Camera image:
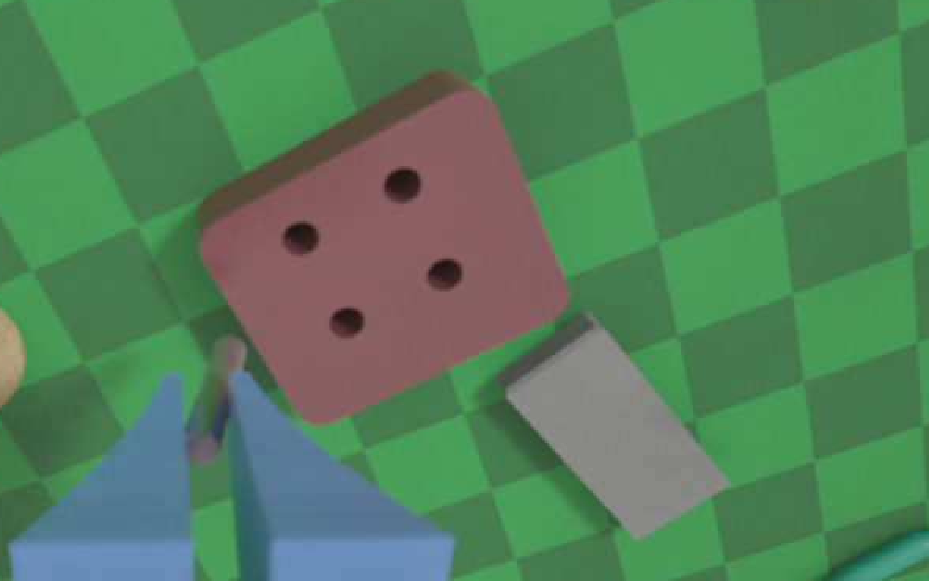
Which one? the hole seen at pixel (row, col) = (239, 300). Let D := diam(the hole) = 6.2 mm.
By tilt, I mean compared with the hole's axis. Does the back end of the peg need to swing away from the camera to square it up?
Yes
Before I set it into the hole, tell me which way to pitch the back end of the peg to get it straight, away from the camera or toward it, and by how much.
Away from the camera by 6°
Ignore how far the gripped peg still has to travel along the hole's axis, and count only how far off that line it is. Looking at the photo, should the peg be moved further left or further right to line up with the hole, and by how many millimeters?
Further right, 15.4 mm
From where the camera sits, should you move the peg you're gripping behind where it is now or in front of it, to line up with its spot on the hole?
In front
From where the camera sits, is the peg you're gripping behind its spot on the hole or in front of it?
Behind
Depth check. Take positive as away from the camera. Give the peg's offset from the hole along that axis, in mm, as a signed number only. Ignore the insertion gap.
+9.2
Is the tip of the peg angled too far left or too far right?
Too far right
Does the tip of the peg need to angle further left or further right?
Further left
